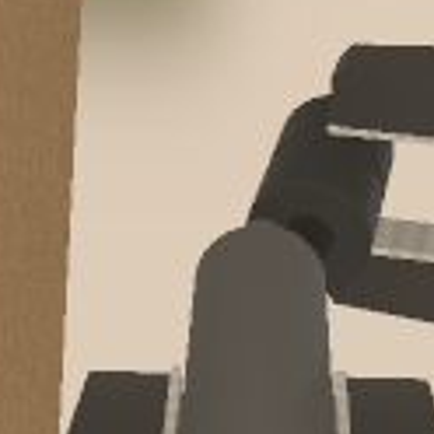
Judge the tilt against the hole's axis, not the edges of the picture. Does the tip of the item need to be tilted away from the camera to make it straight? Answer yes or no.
no

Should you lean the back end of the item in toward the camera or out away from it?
away

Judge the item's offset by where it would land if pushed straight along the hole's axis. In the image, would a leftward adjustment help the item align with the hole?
No

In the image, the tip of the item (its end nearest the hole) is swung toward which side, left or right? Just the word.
left
